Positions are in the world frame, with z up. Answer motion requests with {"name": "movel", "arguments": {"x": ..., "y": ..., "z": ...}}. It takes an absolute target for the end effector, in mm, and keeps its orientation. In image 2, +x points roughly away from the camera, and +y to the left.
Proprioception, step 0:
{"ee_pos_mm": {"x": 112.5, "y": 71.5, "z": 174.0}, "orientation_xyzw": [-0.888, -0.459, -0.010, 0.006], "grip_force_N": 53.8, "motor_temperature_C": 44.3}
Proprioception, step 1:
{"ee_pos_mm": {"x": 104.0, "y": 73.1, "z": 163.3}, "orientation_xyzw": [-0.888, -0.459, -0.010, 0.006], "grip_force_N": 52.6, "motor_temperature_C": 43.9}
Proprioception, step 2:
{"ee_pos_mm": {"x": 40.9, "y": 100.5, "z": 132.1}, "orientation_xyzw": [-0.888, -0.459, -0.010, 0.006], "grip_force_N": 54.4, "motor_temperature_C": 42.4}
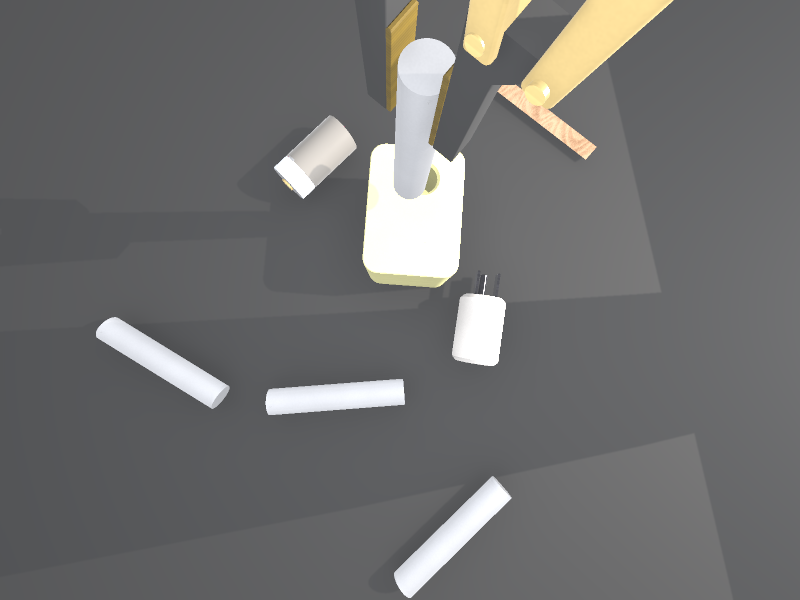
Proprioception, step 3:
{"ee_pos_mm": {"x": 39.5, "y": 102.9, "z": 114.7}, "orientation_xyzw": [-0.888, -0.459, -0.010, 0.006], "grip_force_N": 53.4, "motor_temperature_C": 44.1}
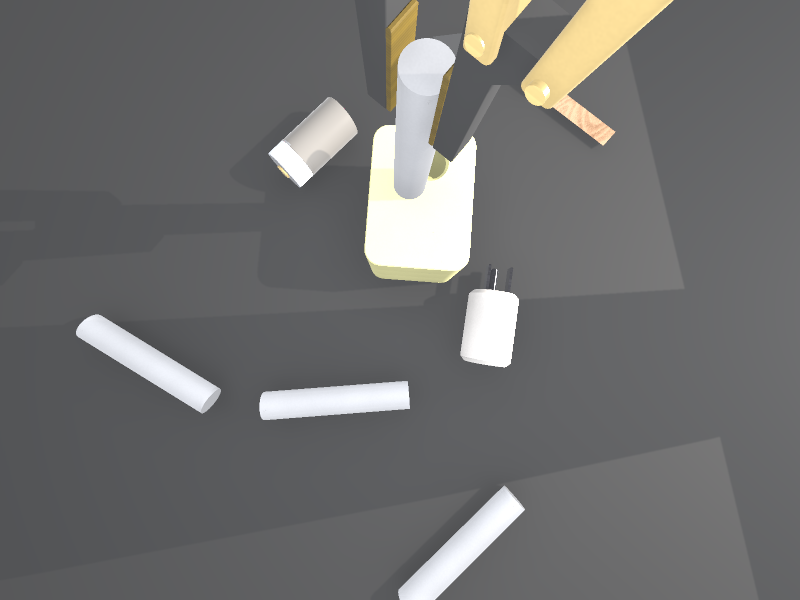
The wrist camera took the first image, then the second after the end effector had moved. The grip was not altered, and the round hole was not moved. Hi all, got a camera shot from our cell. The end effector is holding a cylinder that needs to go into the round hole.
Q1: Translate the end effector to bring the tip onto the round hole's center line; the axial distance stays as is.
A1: {"name": "movel", "arguments": {"x": 51.5, "y": 93.4, "z": 114.7}}
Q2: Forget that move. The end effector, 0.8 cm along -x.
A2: {"name": "movel", "arguments": {"x": 31.5, "y": 102.9, "z": 114.7}}
